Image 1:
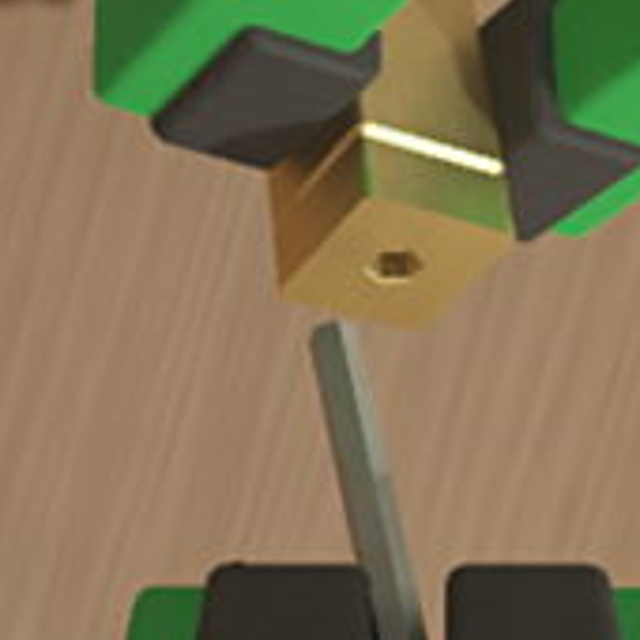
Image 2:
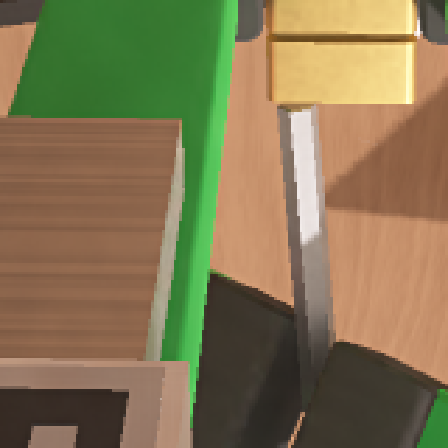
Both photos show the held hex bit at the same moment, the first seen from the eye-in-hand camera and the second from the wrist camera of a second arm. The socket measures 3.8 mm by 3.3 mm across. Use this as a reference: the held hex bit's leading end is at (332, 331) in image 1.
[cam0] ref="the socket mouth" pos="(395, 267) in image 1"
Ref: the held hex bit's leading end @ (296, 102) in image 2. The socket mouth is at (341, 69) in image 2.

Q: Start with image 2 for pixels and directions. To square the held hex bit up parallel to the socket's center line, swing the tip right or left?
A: Right
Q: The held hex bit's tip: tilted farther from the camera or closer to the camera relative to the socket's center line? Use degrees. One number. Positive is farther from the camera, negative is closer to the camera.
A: 2
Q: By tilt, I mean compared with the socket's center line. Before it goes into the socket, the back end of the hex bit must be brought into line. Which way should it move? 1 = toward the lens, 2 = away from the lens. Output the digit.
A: 2
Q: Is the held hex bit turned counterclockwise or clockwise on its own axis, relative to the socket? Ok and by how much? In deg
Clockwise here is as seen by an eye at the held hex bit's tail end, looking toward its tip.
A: 17° counterclockwise
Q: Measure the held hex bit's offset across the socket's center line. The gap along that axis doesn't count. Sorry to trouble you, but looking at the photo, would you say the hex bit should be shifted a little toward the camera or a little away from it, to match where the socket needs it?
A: toward
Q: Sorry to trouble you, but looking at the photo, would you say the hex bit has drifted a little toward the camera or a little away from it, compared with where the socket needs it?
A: away
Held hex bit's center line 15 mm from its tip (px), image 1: (373, 521)
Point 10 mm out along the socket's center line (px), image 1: (412, 388)
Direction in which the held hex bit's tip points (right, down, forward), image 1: [-0.18, -0.83, 0.52]
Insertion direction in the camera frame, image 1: [-0.10, -0.84, 0.54]
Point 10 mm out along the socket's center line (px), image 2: (340, 176)
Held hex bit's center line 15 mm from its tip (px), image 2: (309, 259)
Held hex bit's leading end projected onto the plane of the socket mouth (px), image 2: (296, 54)
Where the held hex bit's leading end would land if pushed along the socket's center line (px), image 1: (325, 277)
